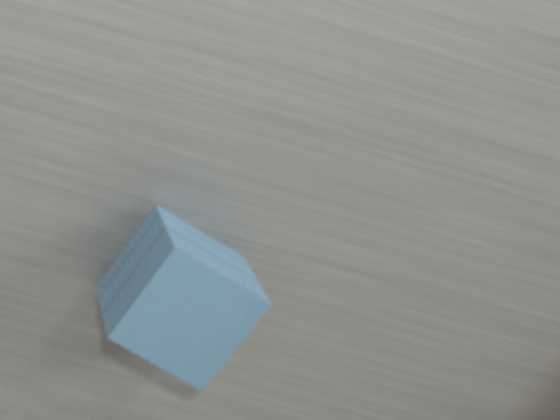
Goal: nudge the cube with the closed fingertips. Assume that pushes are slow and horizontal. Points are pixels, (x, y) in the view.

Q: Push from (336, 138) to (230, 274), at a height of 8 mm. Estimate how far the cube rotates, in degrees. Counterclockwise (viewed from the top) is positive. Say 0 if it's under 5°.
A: -13
